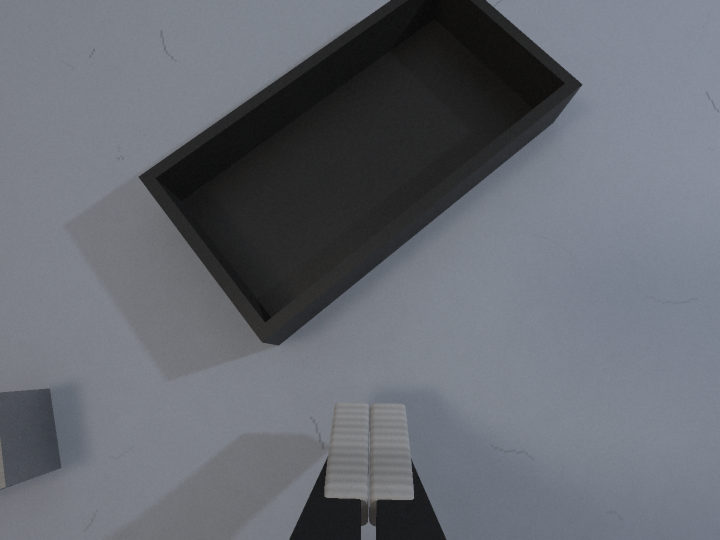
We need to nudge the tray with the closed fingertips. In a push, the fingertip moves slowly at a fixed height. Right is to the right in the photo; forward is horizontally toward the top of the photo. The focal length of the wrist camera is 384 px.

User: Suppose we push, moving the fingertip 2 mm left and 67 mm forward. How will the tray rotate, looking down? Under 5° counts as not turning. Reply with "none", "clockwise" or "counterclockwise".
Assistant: clockwise
